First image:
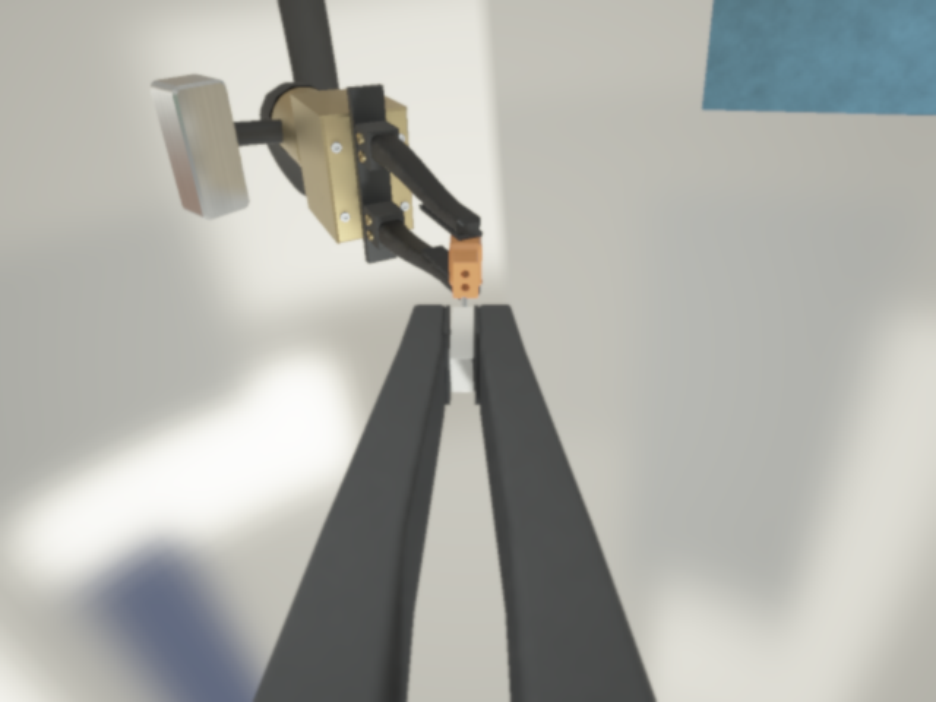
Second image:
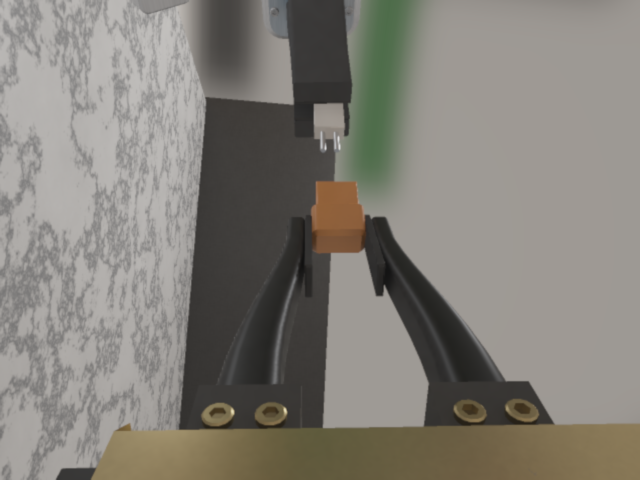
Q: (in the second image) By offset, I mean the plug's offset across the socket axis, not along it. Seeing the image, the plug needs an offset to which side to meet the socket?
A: The right
